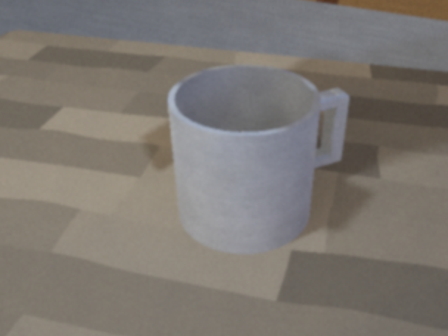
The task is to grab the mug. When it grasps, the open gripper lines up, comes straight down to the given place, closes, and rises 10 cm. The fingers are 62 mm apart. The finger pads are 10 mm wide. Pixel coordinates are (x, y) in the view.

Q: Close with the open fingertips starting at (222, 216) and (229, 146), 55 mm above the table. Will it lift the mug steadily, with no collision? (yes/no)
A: yes
